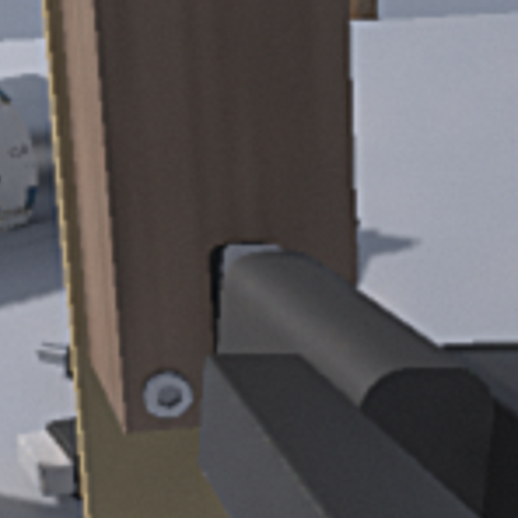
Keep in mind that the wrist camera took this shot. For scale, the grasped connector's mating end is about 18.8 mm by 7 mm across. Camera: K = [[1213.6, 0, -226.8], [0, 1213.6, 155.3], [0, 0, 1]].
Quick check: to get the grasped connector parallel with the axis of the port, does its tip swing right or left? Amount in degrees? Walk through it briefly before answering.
Tip at [247, 316]
10 mm back along its center line: [278, 345]
If it were straight, that would be at [273, 345]
The difference has a component of 4.7 px right
At about 8.78 px/mm, that's 4.7 / 8.78 = 0.5 mm
Its rear end leans asin(0.5 / 10) = 3° that way, so its tip points left
Answer: 3° right
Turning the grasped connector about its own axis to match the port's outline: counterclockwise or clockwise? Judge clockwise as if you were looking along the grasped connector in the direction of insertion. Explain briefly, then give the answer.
Across its tip, its midline runs from [242, 386] to [252, 243]
Matched to the port, that would run from [250, 386] to [243, 244]
So it's rolled about 7° clockwise
Answer: counterclockwise
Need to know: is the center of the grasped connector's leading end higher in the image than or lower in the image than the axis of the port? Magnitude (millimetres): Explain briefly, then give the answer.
Tip at [247, 316], port at [242, 315]
Gap along the axis ≈ 3.4 mm
Pushed straight in, it lands at [239, 307]
Its miss has a component of 8.4 px up in the image
Scale that way ≈ 7.46 px/mm
Offset = 8.4 / 7.46 = 1.1 mm
Answer: 1.1 mm higher
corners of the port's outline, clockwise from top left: [207, 245], [270, 239], [276, 383], [215, 389]
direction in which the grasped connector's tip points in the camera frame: [0.02, -0.21, 0.98]
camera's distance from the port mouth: 16.7 cm
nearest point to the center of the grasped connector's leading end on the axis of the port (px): [250, 324]
